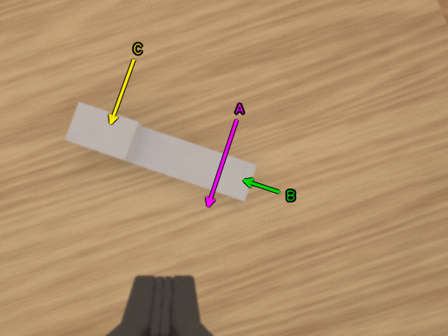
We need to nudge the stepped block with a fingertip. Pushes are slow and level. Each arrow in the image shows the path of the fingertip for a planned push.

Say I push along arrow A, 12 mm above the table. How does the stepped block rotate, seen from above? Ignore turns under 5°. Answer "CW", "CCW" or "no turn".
CW
